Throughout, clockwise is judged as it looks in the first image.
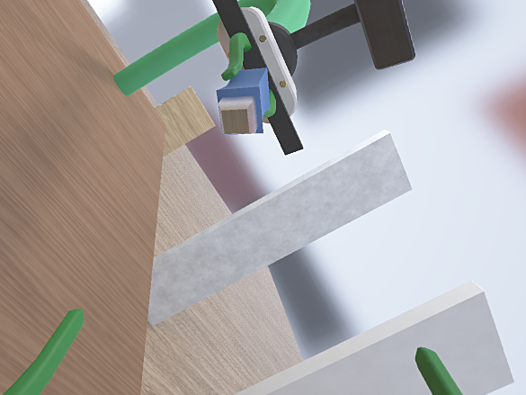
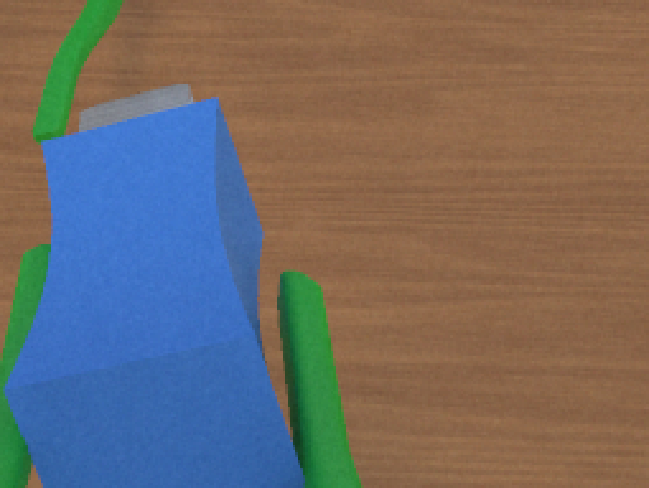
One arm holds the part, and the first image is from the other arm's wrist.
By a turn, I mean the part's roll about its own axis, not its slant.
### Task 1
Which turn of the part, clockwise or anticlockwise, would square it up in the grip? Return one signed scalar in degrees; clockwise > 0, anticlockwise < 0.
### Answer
-19.9

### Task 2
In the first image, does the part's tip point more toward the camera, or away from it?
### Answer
toward

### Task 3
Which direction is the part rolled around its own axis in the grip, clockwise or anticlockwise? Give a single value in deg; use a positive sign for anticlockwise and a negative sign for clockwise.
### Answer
-19.9
